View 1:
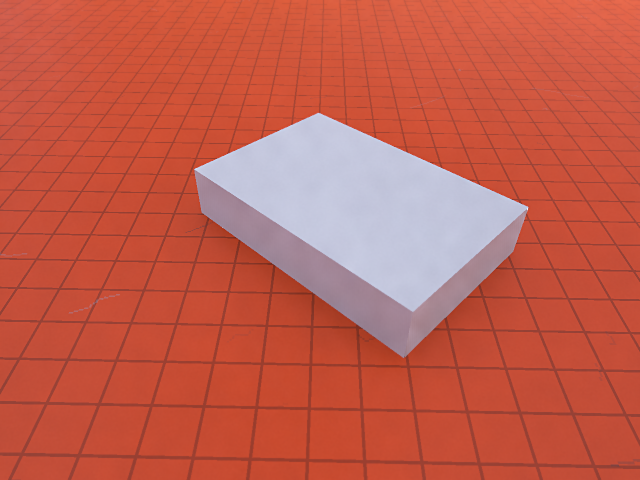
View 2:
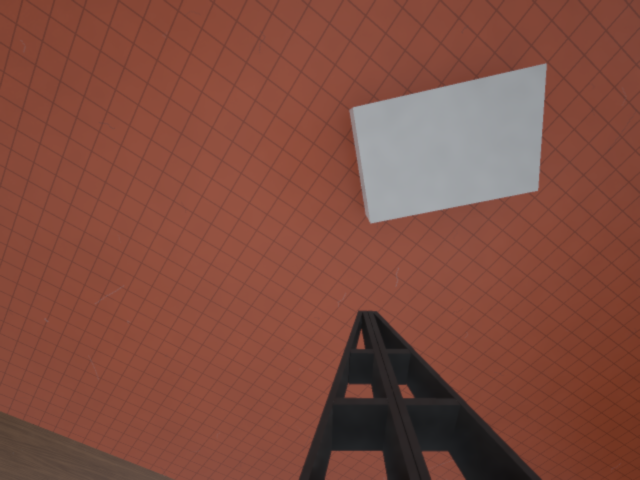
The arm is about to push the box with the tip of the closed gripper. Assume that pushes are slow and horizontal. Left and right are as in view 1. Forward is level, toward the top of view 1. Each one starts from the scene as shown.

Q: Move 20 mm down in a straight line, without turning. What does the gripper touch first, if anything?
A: Nothing

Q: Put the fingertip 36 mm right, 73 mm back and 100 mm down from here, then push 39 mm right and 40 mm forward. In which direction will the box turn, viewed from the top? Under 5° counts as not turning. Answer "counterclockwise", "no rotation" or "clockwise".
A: counterclockwise

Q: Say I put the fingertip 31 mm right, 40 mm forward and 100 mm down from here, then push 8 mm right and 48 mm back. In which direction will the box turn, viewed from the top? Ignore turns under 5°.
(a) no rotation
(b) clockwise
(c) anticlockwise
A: c

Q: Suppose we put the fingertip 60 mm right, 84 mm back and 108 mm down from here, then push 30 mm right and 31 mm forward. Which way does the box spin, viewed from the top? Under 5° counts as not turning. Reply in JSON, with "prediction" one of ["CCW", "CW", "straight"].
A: {"prediction": "CCW"}

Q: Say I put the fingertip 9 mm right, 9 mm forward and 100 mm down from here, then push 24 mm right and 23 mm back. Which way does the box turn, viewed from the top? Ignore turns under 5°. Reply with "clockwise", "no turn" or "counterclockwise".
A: counterclockwise

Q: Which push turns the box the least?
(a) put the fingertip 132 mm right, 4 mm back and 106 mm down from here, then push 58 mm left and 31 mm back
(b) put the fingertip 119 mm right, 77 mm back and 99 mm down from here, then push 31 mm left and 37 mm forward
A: (b)
